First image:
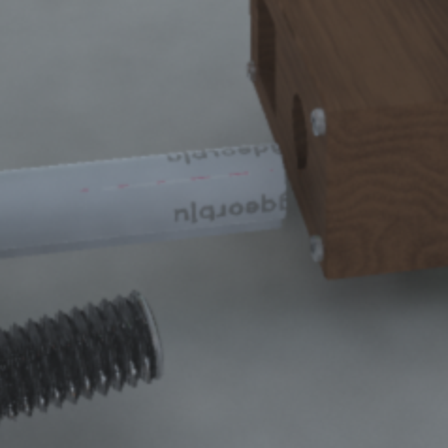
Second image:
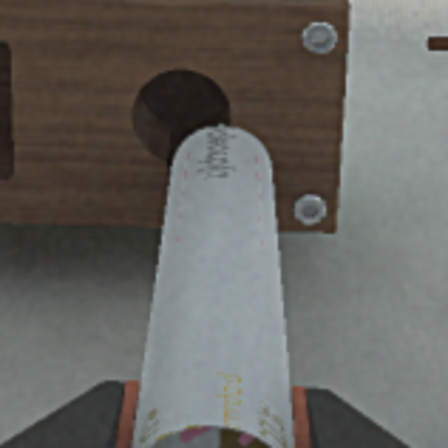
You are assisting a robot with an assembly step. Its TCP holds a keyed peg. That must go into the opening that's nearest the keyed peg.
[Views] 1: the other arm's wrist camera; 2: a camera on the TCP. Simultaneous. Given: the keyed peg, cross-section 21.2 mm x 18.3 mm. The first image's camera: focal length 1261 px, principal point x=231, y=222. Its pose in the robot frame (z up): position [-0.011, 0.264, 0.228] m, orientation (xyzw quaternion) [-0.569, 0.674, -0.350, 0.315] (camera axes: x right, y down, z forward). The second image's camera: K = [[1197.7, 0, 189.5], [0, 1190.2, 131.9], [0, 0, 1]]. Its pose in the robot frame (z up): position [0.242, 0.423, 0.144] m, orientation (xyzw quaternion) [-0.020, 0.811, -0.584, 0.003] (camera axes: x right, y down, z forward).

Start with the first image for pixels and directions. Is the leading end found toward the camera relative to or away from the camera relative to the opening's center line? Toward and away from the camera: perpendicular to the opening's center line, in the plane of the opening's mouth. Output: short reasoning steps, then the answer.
The first image: leading end at x=279, y=180, opening at x=299, y=131
The second image: leading end at x=221, y=172, opening at x=181, y=117
Let g be the gap along the axis, d the offset away from the first image's camera, and s the offset downward in the first image
s ≈ 11.3 mm
In the first image it looks 6.0 mm out along the axis: 0.98 g + 0.17 d = 6.0
In the second image it looks 8.7 mm across the axis (right is positive): -0.79 d + 0.61 s = 8.7
Solving: g = 6.5 mm, d = -2.3 mm
=> Toward

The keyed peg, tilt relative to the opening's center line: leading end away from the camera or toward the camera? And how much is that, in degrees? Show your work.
If it were straight, the keyed peg would be seen about 81° from end-on
It's seen about 81° from end-on
Its tail end leans 81 - 81 = 0°
=> 0°

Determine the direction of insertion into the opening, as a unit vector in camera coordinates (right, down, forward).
[0.99, -0.11, 0.11]

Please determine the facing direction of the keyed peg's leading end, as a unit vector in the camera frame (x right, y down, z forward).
[0.99, -0.11, 0.11]

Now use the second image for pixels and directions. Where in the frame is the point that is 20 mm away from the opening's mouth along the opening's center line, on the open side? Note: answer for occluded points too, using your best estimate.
x=176, y=152

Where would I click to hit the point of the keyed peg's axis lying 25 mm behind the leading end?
x=220, y=226

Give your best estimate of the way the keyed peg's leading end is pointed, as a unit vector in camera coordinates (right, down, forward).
[0.04, -0.32, 0.95]

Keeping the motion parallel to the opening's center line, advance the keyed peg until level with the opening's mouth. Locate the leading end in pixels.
x=222, y=160

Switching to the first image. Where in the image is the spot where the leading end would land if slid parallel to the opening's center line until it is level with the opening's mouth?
x=305, y=178
